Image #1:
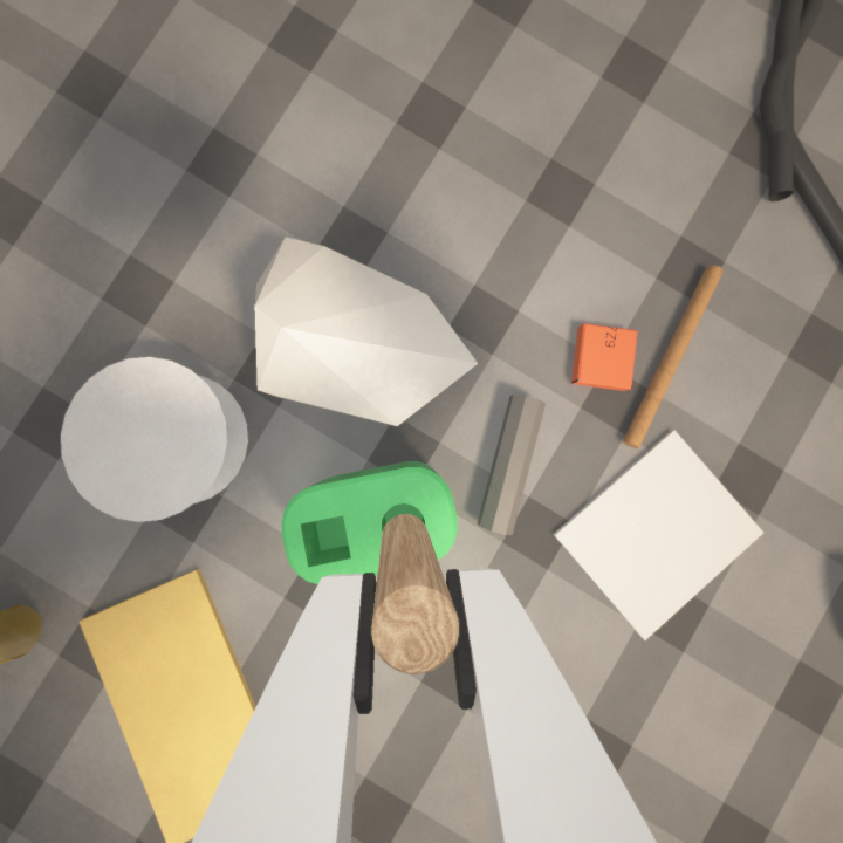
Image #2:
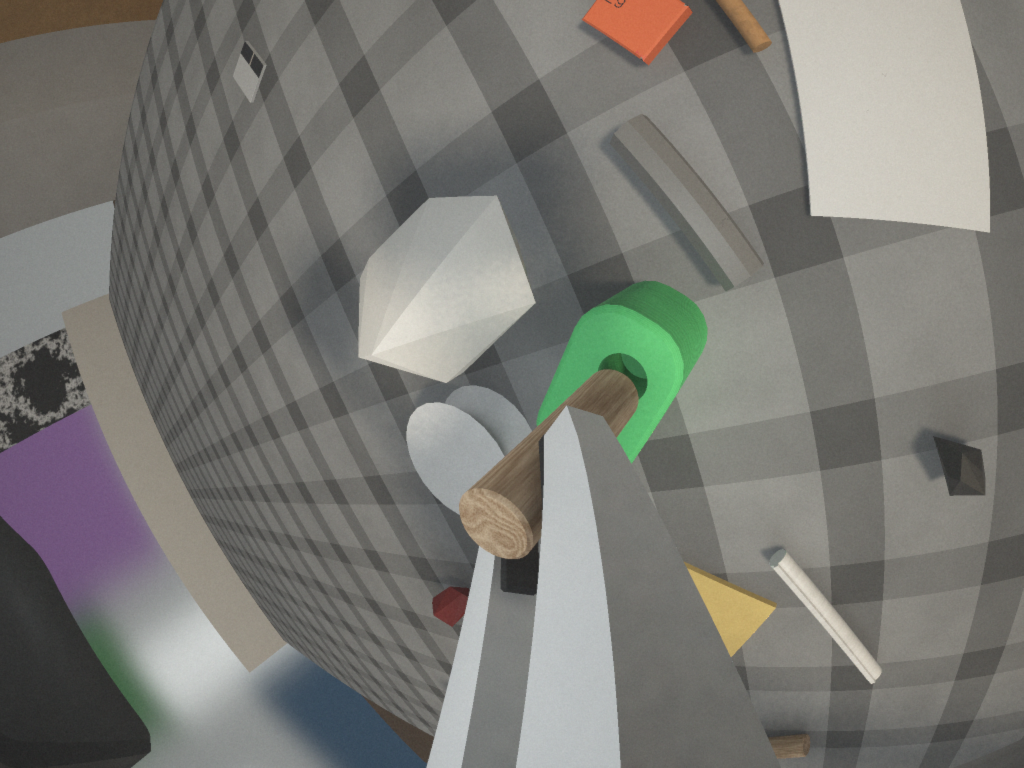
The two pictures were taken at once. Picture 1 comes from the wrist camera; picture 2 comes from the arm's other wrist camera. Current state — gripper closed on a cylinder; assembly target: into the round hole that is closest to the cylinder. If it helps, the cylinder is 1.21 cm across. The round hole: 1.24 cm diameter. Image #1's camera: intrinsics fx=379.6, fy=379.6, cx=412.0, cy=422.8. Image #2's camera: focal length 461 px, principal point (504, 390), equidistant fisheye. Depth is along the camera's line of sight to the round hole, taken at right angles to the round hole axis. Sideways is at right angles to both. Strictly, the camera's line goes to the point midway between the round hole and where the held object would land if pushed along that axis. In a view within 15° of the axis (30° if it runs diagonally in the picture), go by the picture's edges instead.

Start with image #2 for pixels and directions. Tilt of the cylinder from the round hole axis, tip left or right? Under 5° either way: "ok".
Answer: ok

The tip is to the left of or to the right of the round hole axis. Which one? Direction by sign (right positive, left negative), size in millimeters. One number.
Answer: 0.9

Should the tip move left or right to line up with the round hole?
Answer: left

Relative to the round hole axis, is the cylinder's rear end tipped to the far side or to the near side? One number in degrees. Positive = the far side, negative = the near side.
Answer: -2

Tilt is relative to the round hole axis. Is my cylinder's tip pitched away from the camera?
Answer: Yes.
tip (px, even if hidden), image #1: (405, 537)
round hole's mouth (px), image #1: (403, 525)
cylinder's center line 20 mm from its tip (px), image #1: (408, 564)
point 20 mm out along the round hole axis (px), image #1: (402, 545)
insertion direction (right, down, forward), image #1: [-0.02, 0.04, 1.00]
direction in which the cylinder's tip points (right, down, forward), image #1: [-0.05, 0.02, 1.00]
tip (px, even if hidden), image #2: (612, 395)
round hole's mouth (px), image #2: (622, 378)
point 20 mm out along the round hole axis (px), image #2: (585, 416)
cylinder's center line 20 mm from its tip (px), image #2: (573, 439)
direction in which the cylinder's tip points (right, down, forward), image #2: [0.53, -0.38, 0.76]
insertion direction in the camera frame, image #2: [0.56, -0.39, 0.73]
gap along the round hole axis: 8.7 mm
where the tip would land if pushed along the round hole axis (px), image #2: (626, 380)
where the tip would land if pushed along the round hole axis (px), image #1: (405, 529)

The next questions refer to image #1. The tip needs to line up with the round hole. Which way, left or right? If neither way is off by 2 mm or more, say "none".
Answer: none

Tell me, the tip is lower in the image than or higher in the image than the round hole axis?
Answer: lower

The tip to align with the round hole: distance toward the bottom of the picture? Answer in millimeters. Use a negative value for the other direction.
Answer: -1.0
